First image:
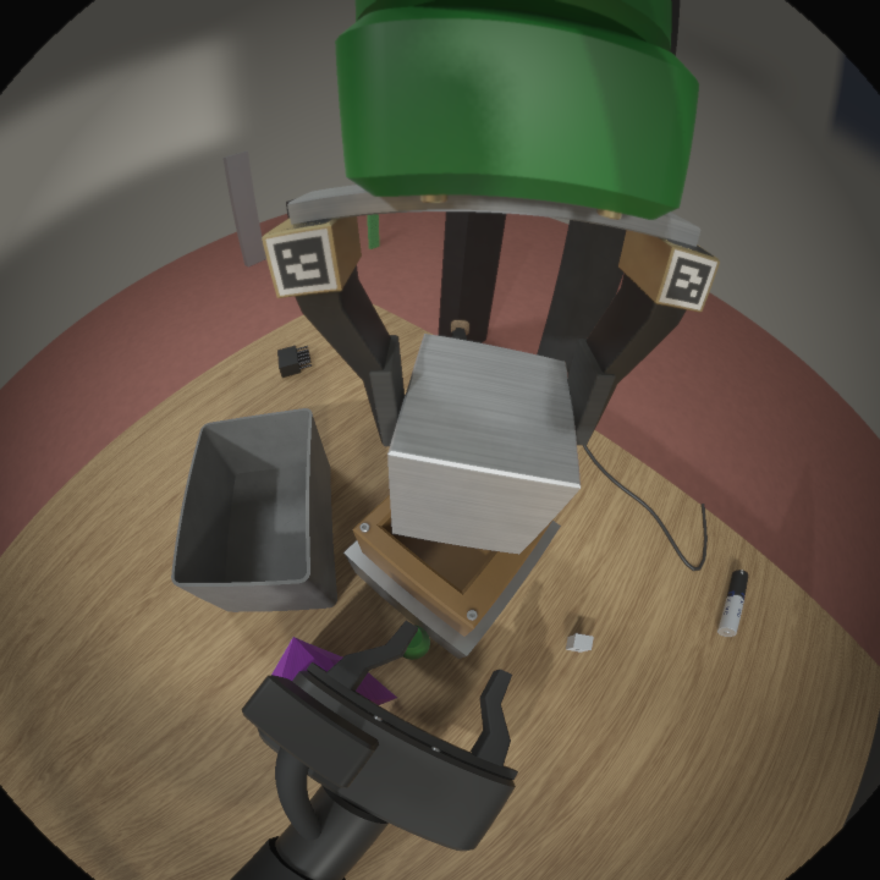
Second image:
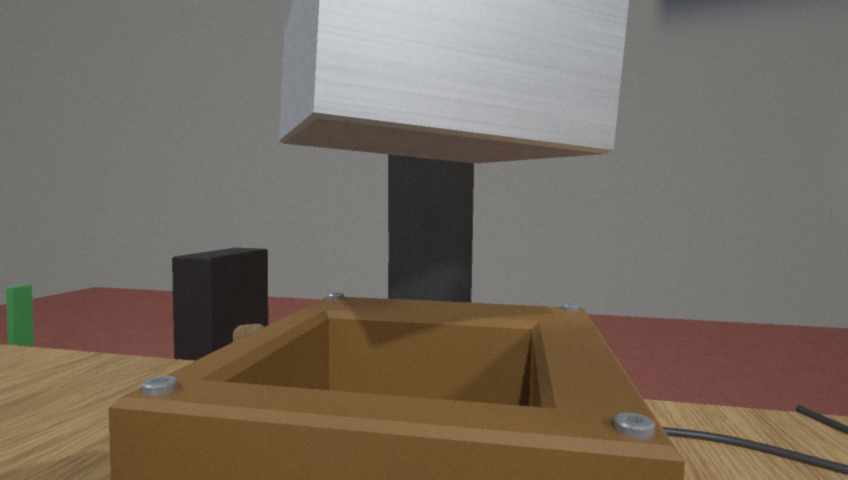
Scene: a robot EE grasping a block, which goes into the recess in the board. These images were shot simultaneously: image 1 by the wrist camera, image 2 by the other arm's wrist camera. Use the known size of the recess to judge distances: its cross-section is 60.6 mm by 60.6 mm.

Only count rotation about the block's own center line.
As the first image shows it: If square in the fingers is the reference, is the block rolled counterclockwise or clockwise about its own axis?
clockwise
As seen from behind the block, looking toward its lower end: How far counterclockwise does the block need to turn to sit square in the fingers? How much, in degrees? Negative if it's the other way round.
+8
